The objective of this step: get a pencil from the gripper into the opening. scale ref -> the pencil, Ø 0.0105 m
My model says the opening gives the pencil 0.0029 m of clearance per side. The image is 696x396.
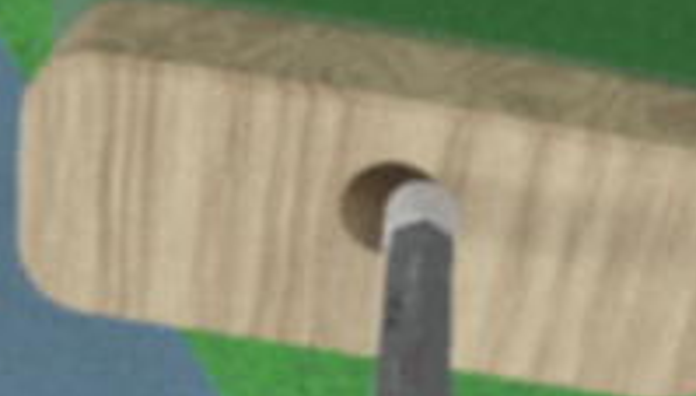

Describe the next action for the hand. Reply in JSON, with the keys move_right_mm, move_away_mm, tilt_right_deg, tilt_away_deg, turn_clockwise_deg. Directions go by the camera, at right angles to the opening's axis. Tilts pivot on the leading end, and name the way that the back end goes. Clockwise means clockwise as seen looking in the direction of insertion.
{"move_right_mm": -4.4, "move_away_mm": 1.8, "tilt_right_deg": 0, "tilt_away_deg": 0, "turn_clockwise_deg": 0}
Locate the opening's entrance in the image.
(393, 209)
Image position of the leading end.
(422, 209)
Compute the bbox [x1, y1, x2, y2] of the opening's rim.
[339, 161, 446, 255]
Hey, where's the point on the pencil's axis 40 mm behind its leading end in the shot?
(412, 361)
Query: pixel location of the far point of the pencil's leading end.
(420, 234)
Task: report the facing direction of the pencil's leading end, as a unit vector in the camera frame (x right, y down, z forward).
[0.00, -0.59, 0.81]
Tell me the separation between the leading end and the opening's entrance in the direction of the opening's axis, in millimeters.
3 mm
